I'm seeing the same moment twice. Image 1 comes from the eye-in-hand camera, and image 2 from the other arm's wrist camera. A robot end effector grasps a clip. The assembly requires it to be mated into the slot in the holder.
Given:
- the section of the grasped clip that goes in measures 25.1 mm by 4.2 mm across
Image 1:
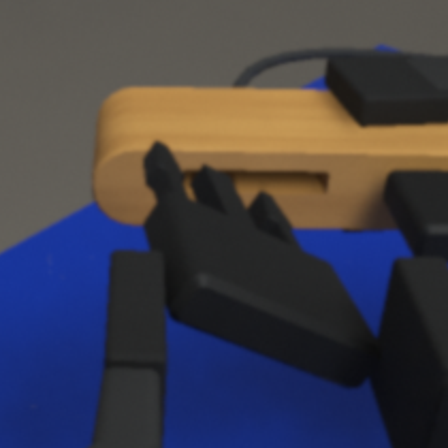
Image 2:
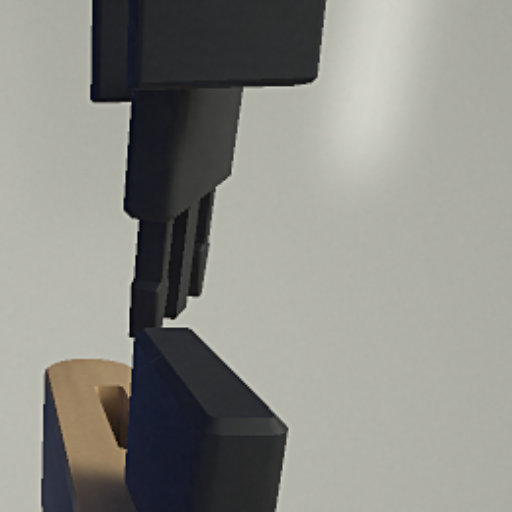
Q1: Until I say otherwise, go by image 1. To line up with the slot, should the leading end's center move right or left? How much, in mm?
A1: 7 mm right

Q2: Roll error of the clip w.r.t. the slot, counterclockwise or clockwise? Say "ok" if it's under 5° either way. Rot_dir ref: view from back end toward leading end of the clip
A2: Clockwise

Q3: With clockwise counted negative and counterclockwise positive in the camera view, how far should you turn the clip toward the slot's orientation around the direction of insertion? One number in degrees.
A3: +30.3°

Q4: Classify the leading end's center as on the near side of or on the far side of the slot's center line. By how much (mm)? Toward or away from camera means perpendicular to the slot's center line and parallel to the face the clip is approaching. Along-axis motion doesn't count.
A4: 10 mm to the near side

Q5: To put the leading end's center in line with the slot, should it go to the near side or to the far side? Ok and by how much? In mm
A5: 10 mm to the far side

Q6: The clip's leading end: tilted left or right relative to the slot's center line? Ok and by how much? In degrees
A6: 8.2° left

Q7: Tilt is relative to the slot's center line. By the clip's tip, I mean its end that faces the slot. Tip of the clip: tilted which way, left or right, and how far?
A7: 8.2° to the left

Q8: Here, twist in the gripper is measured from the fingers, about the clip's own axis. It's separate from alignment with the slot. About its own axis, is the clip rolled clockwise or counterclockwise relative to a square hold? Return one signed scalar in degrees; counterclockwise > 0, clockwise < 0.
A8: -30.4

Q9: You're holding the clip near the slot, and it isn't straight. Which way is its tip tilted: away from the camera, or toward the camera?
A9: toward

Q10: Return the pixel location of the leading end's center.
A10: (208, 178)

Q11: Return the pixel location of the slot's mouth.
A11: (255, 181)

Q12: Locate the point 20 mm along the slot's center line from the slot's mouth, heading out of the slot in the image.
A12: (273, 248)

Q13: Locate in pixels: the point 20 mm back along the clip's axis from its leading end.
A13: (244, 254)

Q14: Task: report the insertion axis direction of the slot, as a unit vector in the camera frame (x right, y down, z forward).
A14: [0.01, -0.43, 0.90]

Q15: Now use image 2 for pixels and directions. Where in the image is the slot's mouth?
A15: (121, 413)

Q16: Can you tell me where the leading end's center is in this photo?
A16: (167, 313)

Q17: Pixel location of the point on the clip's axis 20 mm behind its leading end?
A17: (182, 181)

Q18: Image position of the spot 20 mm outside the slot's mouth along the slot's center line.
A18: (130, 279)

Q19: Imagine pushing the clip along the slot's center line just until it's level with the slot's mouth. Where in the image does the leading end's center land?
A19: (160, 391)

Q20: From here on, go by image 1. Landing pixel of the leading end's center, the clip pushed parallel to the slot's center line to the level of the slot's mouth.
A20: (202, 140)

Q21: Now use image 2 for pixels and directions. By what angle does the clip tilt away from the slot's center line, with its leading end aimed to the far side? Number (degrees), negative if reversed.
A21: 8.7

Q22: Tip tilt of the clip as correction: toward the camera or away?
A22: As correction, the tip should be tilted 8.7° toward the camera.
